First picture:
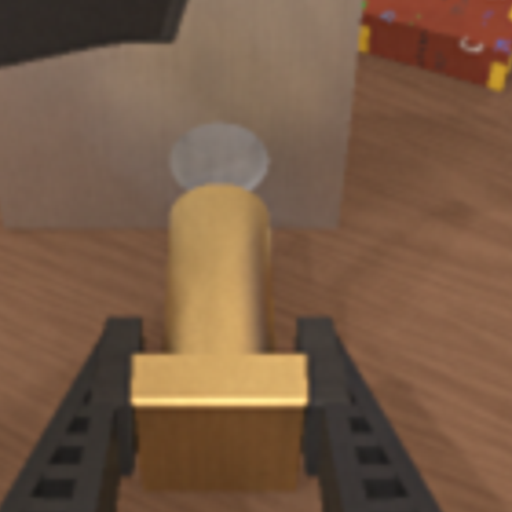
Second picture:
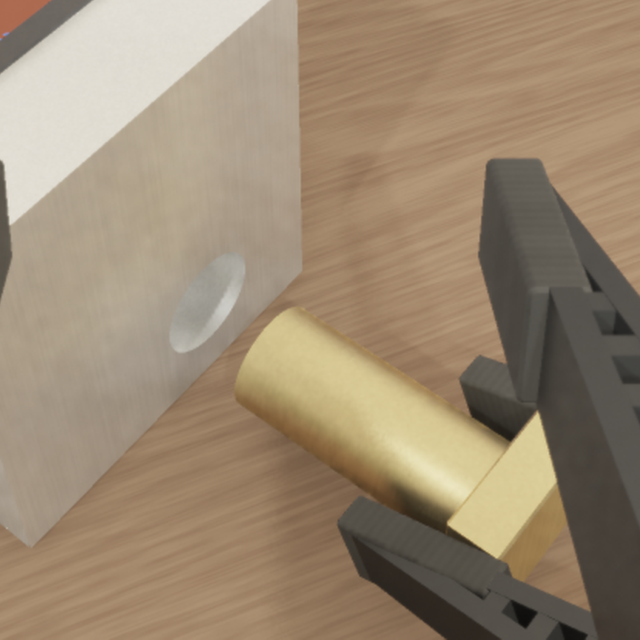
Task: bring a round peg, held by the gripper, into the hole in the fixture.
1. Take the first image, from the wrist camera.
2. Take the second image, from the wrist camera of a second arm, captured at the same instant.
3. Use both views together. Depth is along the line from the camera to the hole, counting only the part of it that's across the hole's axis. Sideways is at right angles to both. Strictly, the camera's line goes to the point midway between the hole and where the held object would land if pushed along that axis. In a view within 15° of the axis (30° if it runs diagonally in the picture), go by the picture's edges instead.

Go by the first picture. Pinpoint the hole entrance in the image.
(219, 162)
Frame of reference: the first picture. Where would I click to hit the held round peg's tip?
(219, 221)
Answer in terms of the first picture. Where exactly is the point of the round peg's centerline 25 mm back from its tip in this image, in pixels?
(219, 308)
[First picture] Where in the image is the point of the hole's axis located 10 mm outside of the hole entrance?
(219, 191)
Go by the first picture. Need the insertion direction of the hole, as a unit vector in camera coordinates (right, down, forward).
[0.00, -0.76, 0.65]
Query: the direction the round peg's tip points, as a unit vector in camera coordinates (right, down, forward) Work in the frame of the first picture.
[0.00, -0.76, 0.65]
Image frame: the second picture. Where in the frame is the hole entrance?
(208, 302)
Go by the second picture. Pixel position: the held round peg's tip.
(271, 356)
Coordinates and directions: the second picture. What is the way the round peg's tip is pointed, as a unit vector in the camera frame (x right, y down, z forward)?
[-0.77, -0.47, 0.44]
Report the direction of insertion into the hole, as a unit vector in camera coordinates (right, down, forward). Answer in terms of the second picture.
[-0.77, -0.47, 0.44]
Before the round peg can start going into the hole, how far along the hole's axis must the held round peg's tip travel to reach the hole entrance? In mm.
15.0 mm
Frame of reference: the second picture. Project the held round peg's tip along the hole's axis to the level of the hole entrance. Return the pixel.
(209, 314)
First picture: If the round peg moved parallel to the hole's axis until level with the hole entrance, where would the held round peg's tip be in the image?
(219, 176)
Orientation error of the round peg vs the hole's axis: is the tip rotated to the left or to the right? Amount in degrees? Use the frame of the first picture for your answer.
0°
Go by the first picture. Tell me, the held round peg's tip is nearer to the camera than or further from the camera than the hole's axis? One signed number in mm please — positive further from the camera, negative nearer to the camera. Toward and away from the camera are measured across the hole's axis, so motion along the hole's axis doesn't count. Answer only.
+4.1
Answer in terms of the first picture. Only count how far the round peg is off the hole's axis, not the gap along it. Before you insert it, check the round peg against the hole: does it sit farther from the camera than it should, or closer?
Farther
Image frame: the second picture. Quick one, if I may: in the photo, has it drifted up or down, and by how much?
Down, 1.7 mm
